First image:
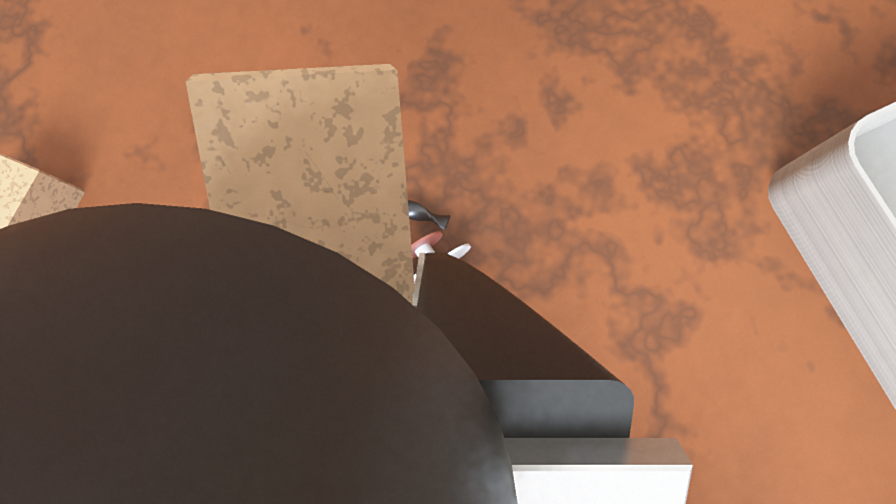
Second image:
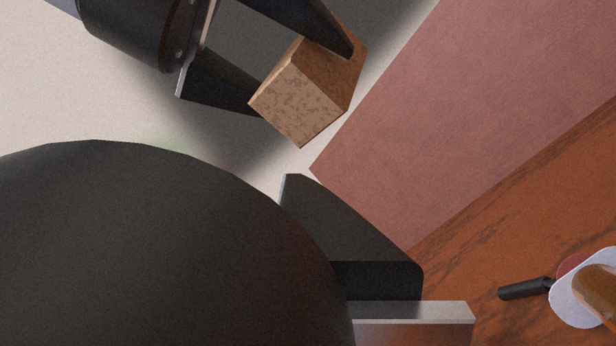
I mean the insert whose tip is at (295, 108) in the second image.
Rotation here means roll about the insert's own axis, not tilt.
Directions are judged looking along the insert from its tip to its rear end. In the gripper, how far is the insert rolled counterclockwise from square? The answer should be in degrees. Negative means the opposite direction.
-13.7

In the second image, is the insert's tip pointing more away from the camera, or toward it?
toward
